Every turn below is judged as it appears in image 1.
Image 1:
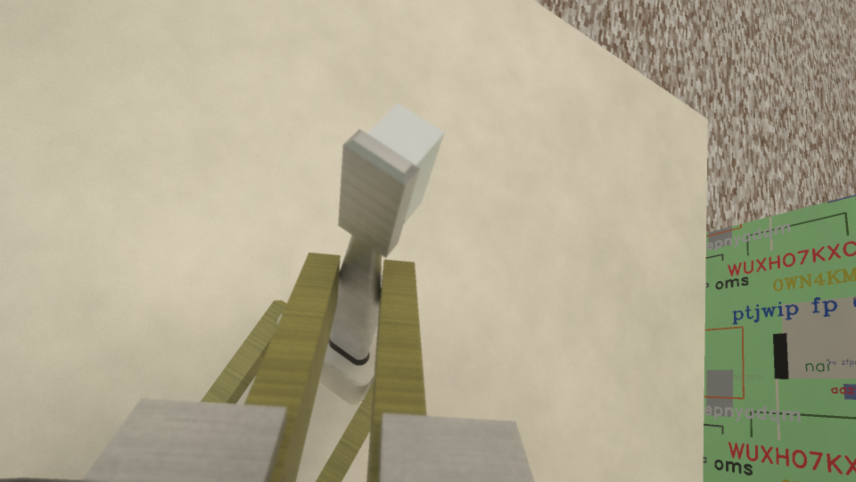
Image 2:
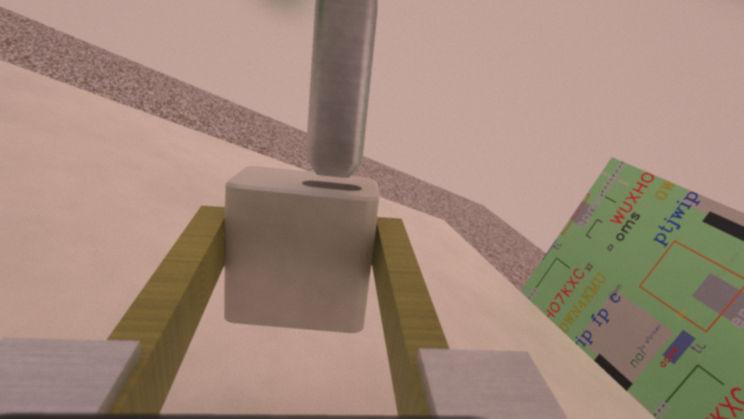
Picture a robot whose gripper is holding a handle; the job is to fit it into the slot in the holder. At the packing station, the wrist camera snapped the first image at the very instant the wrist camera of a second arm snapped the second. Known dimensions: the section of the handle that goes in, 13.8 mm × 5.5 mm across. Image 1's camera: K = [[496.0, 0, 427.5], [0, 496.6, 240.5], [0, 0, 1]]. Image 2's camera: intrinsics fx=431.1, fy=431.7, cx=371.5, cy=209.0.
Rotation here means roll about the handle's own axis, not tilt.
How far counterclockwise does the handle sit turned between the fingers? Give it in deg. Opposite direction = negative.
-30.5
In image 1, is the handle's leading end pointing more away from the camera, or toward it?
away
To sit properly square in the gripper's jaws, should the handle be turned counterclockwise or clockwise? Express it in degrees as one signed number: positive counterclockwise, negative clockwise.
30.5
